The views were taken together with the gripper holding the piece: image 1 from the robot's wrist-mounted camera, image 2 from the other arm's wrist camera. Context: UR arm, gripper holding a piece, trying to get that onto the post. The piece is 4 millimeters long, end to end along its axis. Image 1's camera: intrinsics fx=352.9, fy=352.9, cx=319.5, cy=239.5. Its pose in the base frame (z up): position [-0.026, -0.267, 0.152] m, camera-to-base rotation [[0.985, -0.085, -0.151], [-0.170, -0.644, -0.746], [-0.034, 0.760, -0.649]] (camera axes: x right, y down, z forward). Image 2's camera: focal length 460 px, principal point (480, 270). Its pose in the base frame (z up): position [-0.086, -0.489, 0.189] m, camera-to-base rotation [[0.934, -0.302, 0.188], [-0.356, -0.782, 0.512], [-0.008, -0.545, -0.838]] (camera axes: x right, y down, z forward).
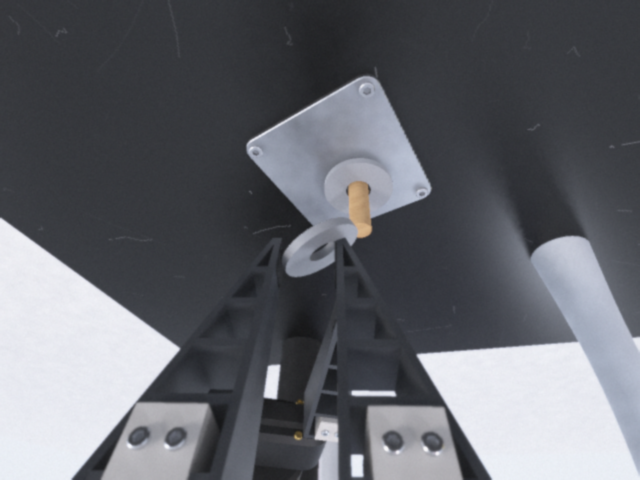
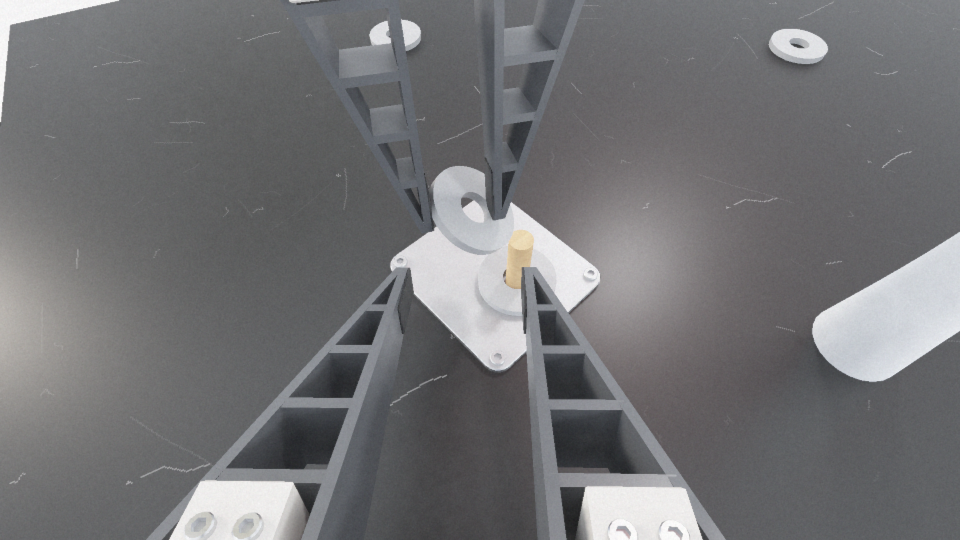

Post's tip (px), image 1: (360, 230)
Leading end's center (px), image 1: (318, 244)
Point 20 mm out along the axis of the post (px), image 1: (362, 264)
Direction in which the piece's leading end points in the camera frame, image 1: [-0.50, -0.76, 0.41]
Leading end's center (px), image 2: (469, 212)
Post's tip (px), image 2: (521, 239)
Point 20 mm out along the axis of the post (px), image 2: (525, 206)
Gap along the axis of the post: 14.3 mm
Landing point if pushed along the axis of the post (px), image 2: (470, 235)
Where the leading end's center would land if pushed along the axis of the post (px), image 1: (319, 220)

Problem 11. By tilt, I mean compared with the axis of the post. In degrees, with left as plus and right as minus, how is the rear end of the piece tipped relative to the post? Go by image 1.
-31°

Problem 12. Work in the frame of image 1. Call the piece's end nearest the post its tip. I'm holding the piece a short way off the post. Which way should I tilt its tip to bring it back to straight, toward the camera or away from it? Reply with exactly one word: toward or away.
away

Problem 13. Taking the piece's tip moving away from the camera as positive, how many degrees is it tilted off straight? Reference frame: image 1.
-14°

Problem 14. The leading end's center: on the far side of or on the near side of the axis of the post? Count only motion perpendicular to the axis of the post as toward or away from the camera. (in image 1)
Near side

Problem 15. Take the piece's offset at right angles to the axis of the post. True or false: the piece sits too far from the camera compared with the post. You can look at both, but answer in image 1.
False
